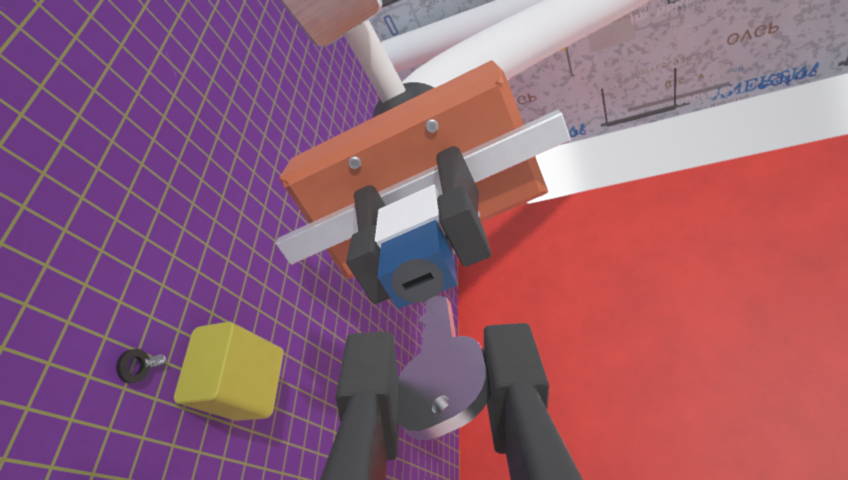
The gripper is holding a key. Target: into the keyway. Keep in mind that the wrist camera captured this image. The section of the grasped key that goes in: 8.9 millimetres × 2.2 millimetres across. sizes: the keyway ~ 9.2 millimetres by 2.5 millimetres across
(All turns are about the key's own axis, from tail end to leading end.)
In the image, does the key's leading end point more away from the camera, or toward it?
Away

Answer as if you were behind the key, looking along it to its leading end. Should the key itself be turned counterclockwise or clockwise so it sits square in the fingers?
Clockwise

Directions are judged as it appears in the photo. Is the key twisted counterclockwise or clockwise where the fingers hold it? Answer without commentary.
Counterclockwise
